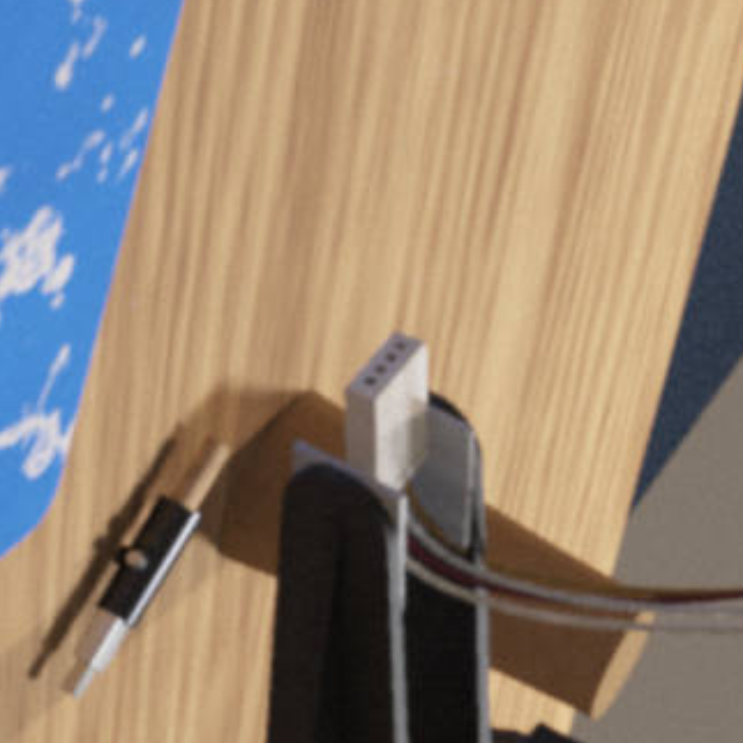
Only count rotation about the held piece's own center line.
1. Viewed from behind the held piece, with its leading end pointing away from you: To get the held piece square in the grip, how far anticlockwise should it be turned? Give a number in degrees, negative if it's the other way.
6
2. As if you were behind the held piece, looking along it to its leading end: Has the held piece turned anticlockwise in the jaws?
No
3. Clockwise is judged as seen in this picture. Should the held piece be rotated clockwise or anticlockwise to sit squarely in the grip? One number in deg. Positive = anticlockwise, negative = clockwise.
-6
